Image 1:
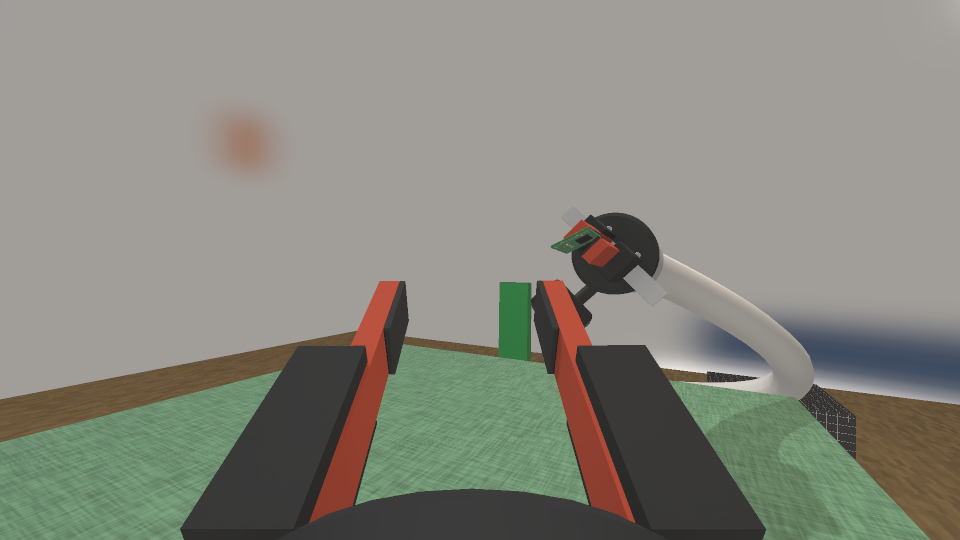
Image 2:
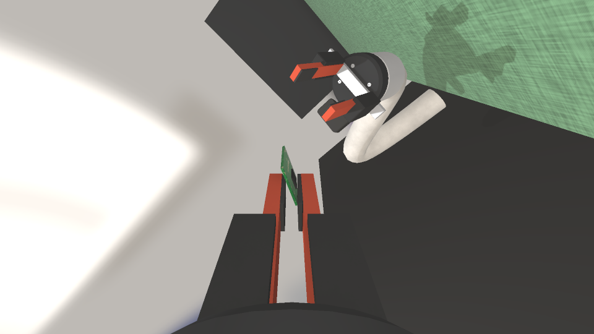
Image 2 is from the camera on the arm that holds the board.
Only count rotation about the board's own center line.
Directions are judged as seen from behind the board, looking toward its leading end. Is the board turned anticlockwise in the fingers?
yes
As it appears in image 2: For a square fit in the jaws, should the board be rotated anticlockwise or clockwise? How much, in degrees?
clockwise, 18.9°
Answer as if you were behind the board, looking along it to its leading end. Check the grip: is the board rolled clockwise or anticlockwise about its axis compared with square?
anticlockwise
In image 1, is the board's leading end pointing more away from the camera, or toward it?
toward
